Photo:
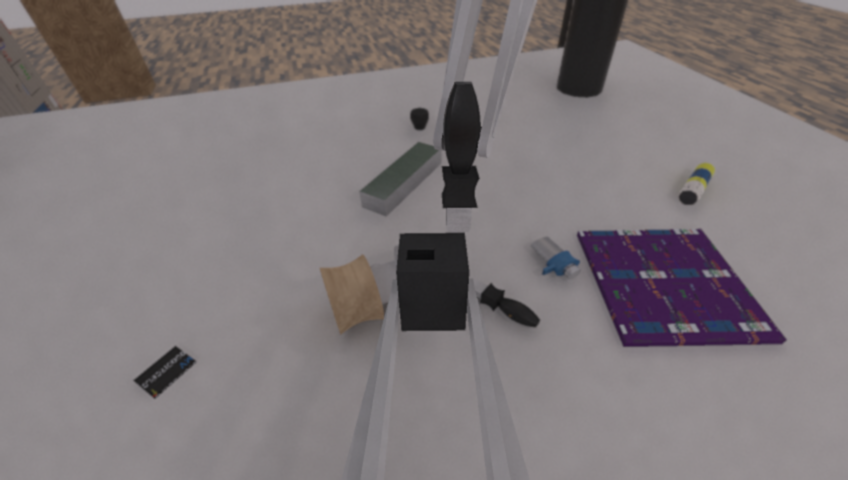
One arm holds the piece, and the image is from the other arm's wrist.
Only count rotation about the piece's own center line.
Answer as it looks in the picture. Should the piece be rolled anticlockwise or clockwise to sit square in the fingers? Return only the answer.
Clockwise
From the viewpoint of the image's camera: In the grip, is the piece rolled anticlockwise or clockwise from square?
Anticlockwise
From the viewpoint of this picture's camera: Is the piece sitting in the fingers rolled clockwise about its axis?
No
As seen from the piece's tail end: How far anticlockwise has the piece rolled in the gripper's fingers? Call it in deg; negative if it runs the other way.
23.0
